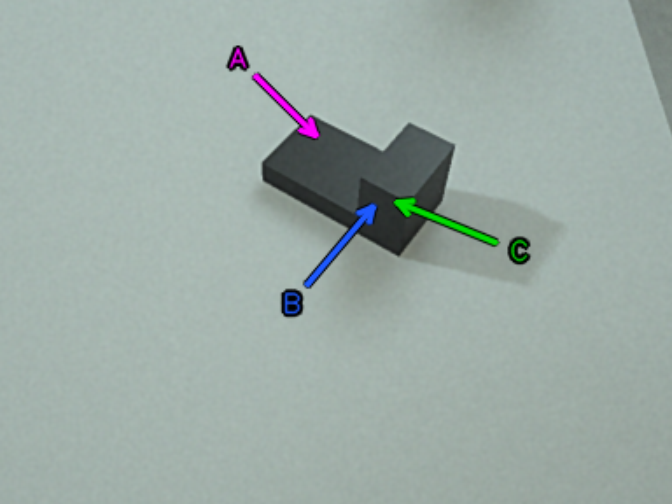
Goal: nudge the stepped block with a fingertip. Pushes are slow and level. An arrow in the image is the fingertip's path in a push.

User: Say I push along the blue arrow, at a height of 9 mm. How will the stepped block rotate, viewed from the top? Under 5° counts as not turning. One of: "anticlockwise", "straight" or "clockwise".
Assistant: anticlockwise
